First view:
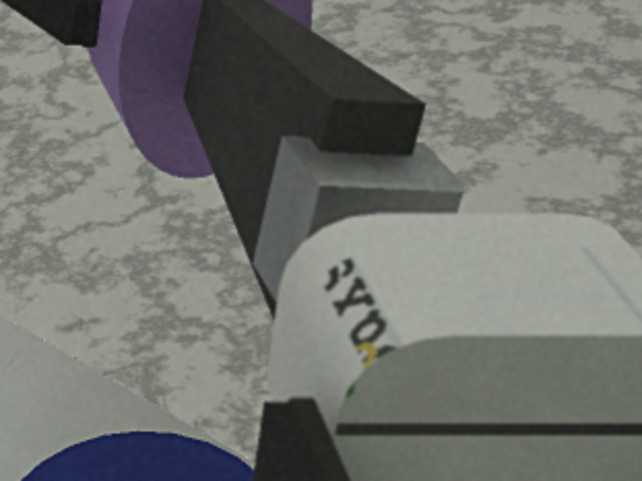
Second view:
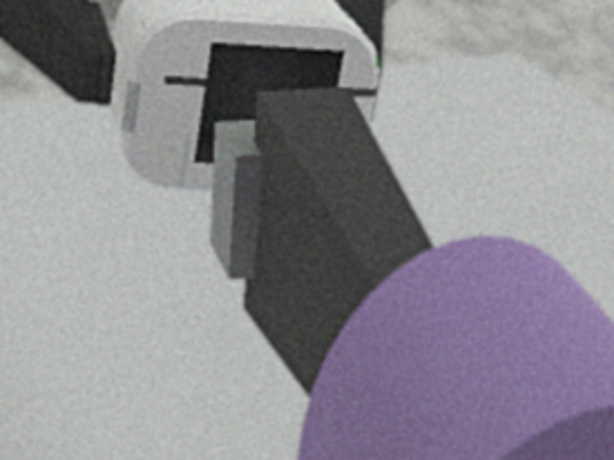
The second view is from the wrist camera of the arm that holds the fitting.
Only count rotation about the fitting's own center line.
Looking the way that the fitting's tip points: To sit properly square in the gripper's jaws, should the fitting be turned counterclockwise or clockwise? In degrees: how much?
Clockwise, 2°
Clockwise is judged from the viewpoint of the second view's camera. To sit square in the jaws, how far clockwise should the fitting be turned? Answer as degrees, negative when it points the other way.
2
